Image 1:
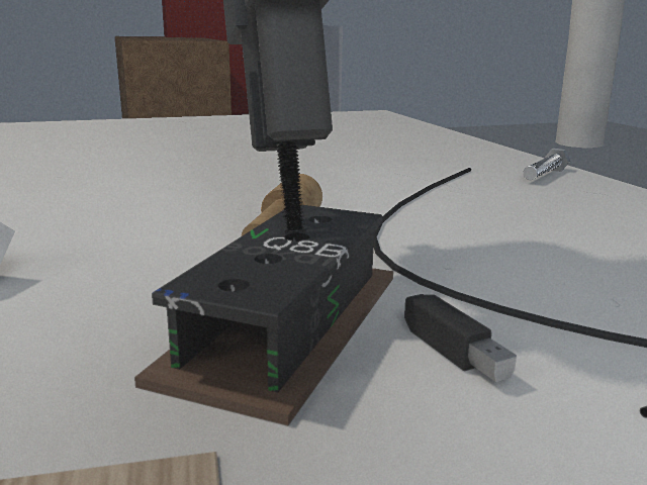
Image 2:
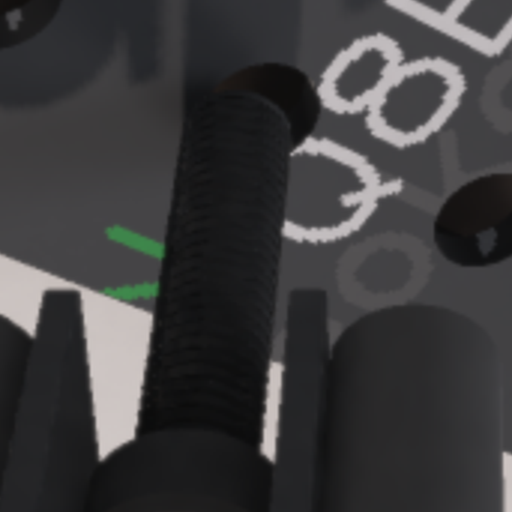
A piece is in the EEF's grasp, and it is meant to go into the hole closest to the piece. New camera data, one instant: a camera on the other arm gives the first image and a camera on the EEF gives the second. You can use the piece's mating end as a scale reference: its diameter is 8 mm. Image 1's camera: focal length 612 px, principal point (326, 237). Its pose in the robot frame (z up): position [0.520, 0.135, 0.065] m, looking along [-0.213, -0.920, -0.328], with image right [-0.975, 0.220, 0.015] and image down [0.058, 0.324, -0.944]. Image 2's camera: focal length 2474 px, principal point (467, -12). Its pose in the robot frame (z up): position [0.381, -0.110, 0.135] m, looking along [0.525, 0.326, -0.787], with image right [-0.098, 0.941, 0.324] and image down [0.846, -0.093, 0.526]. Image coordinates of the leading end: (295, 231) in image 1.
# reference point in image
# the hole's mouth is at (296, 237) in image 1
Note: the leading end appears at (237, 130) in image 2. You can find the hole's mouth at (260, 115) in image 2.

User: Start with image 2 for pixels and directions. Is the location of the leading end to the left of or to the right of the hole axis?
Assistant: Left

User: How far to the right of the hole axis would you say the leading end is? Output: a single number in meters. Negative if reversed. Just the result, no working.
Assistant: -0.0020

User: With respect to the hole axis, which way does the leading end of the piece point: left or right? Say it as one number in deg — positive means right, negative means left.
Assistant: 18

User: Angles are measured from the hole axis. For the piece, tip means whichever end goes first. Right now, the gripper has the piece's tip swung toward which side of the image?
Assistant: Right
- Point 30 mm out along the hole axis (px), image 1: (296, 153)
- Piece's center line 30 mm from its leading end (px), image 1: (287, 147)
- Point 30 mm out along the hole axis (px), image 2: (383, 385)
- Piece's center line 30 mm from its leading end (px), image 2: (200, 426)
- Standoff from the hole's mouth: 0.0013 m
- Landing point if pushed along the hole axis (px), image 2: (233, 120)
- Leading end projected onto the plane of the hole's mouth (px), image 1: (295, 235)
